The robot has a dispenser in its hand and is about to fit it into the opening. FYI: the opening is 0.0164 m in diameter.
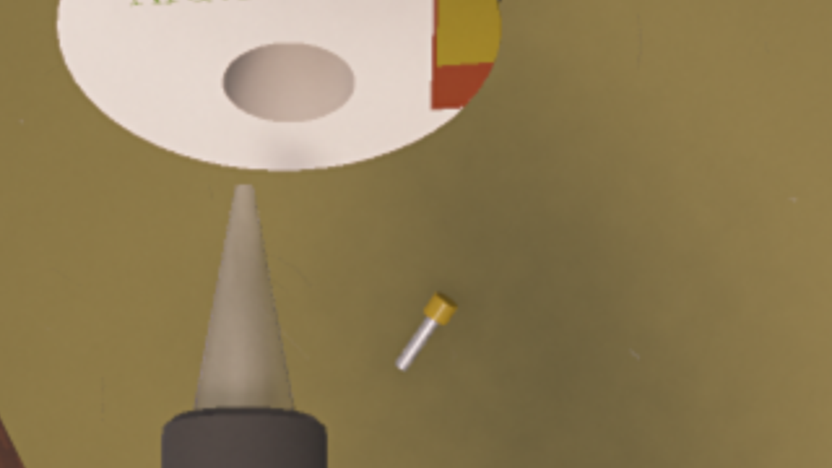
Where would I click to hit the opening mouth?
[288, 84]
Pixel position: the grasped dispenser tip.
[244, 188]
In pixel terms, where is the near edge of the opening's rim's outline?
[290, 42]
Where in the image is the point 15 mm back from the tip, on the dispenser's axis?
[244, 312]
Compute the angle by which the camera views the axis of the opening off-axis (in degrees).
53.0
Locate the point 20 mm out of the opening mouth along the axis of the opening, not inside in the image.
[287, 228]
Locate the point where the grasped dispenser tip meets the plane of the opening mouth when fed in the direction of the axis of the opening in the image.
[248, 87]
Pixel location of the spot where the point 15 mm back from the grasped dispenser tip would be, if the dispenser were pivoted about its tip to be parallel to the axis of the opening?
[240, 308]
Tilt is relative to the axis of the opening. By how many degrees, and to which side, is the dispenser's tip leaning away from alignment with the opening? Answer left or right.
1.6 degrees, left
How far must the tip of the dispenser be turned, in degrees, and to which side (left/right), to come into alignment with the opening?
1.6 degrees, right
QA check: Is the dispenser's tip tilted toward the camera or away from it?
The tip is tilted 4.1° toward the camera.
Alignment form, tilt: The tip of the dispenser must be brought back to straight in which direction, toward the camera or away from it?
The tip must be brought back 4.1° away from the camera.
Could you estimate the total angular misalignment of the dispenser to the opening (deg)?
4.4
